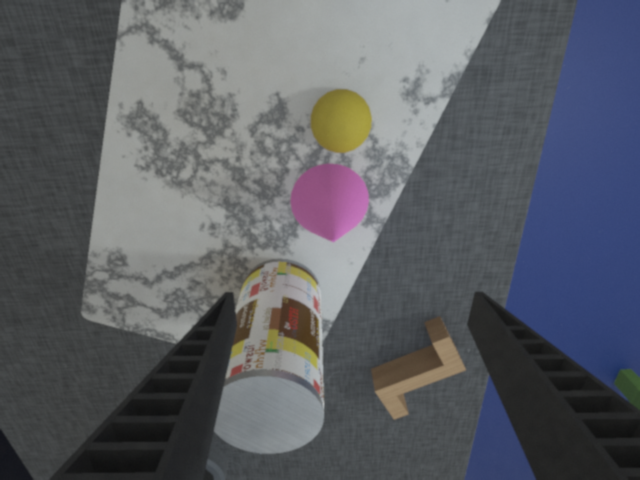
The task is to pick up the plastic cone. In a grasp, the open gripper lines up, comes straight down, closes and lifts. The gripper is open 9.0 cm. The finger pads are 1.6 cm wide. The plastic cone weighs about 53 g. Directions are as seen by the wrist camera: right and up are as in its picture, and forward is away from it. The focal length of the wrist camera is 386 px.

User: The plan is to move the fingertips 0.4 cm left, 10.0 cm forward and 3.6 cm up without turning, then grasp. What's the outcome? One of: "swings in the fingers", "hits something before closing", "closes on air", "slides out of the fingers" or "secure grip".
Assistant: secure grip
